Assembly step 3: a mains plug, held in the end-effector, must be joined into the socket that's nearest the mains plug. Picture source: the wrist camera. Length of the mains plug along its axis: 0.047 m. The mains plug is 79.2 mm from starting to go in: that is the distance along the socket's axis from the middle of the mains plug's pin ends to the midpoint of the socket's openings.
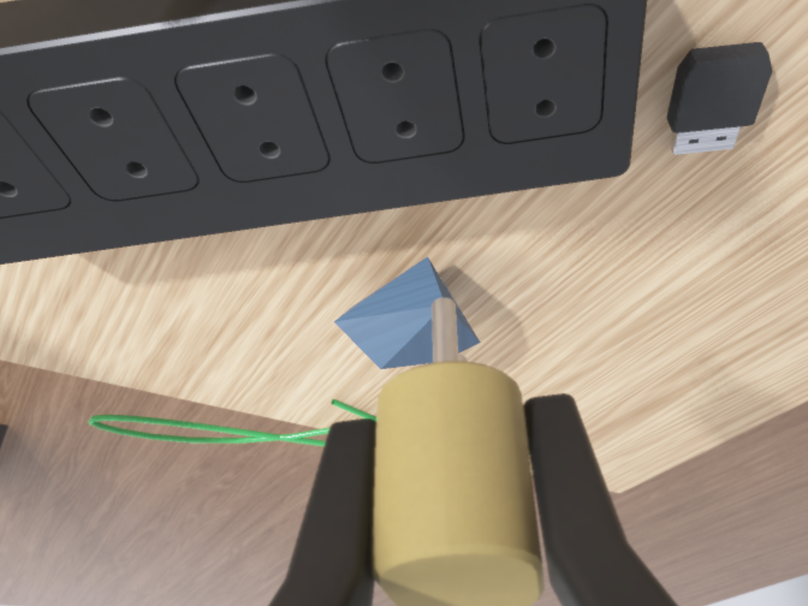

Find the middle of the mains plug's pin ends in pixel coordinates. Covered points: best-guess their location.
(450, 332)
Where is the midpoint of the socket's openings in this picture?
(399, 102)
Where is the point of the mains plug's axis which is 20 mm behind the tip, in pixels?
(454, 425)
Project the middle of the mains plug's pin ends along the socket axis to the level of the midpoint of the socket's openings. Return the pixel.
(429, 85)
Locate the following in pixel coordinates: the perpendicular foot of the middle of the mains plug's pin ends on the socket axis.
(408, 348)
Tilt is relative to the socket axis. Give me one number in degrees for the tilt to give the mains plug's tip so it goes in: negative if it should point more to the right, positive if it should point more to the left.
+2°
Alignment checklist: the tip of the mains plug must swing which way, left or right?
left
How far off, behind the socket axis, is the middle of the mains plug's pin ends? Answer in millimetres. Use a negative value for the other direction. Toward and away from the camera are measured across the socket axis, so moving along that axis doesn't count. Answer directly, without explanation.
-5.0
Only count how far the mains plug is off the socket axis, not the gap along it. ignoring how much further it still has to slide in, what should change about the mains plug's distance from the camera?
make it farther
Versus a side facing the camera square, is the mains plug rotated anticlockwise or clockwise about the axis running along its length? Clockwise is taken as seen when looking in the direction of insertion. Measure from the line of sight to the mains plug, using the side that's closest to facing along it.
anticlockwise
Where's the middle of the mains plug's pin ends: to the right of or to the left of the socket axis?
right
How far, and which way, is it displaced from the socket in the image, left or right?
8.4 mm right
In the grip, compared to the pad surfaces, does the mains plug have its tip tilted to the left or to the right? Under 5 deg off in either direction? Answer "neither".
neither
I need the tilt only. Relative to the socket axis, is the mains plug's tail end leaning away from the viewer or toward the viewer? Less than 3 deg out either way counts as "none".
none
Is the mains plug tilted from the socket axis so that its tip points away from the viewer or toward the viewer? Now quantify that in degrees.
away, 1 deg
